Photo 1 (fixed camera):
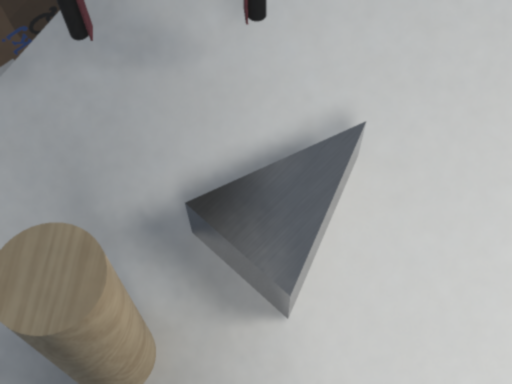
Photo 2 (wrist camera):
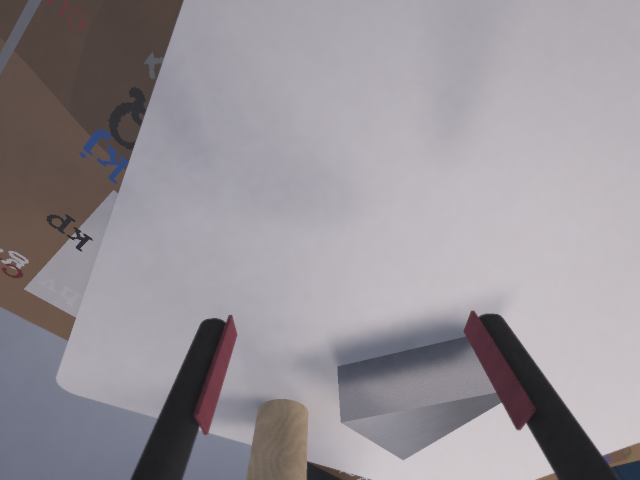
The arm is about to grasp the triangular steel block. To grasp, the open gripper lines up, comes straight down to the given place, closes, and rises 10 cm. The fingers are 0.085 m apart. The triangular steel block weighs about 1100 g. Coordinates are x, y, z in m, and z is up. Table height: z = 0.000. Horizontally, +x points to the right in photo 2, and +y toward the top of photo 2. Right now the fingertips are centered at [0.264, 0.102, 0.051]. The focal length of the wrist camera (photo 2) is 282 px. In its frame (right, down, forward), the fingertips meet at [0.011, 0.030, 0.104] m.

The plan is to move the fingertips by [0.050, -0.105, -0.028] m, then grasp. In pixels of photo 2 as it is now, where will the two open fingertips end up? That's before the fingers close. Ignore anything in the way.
[348, 401] and [479, 399]

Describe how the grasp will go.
A finger hits the triangular steel block on the way in.
